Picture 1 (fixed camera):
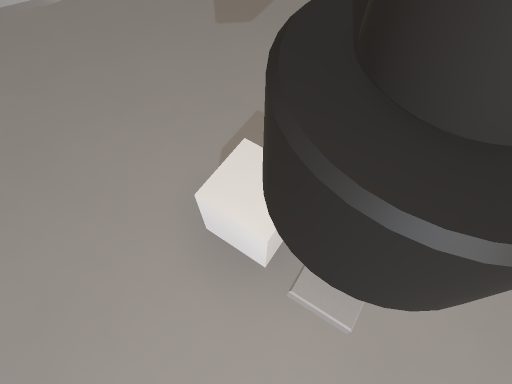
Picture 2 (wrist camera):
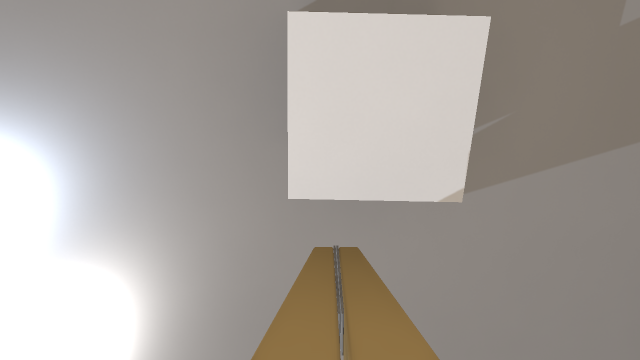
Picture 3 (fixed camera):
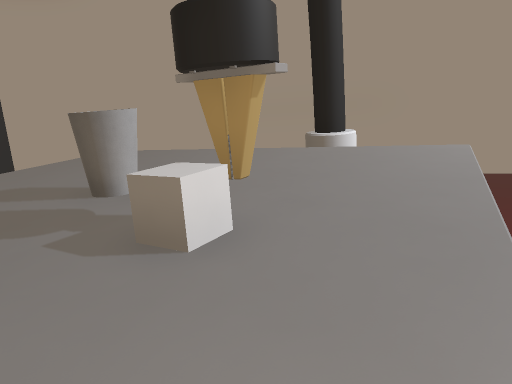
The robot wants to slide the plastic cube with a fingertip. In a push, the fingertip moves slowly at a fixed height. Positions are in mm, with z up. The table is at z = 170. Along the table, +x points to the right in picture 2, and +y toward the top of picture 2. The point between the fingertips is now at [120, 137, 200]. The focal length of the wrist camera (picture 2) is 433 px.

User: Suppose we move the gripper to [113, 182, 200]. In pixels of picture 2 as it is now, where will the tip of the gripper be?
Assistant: [314, 127]

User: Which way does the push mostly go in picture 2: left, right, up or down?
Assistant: up

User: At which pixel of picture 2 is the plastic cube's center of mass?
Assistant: [371, 97]

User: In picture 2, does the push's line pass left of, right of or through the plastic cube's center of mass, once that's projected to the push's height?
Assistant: Left of it

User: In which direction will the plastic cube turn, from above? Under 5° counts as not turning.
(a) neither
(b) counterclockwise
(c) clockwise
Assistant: c

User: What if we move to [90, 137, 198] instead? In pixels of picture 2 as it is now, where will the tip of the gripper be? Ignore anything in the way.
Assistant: [245, 261]

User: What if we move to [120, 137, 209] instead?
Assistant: [336, 279]
